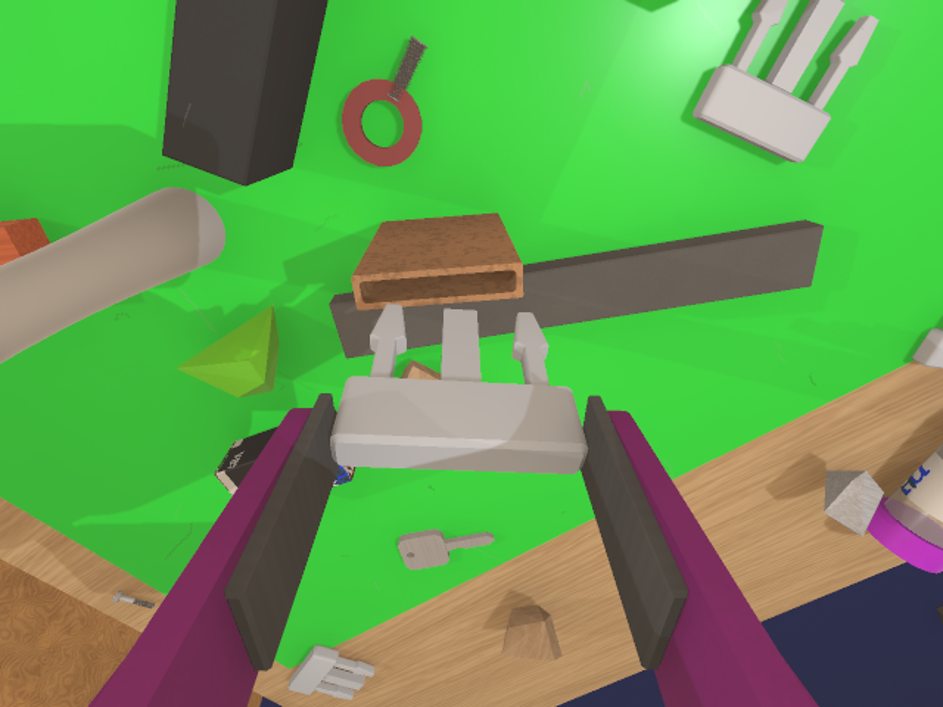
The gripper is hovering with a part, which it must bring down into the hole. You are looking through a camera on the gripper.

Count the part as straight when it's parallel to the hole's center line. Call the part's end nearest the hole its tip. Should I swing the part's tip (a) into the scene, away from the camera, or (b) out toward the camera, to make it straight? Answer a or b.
a
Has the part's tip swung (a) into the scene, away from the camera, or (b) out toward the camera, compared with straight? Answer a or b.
b
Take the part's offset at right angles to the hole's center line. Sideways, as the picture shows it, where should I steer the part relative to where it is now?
Further left
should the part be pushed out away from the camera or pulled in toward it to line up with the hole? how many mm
pulled in toward the camera, 3.5 mm
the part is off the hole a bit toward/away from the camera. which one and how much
away, 3.5 mm
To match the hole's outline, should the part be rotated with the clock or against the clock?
against
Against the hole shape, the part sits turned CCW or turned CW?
CW
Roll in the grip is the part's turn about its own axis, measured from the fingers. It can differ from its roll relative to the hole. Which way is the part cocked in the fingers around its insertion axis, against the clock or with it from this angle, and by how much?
With the clock, 4°
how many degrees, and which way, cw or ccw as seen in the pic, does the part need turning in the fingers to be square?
4° ccw
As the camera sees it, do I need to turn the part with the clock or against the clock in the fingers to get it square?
against
